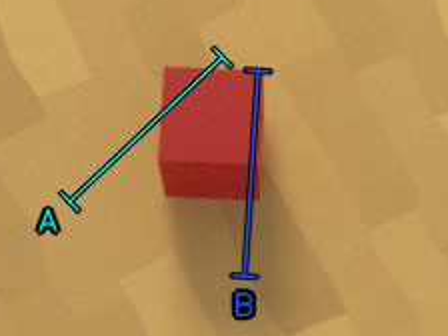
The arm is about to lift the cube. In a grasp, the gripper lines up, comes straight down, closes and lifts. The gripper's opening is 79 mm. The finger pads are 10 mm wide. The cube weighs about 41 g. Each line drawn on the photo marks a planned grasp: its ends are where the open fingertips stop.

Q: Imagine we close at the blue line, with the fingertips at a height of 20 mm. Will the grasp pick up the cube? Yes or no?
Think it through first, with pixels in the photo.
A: Open fingertips: (244, 276) and (258, 70)
Way in: clear.
The fingers overlap it by 15 mm from their tips.
Width at the pads: 35 mm
Once gripped, the pads press on it about 5° from head-on.
Weight: about 41 g
Center of mass: (212, 135), 16 mm horizontally from the middle of where it's gripped
The pads can hold that.
Answer: Yes
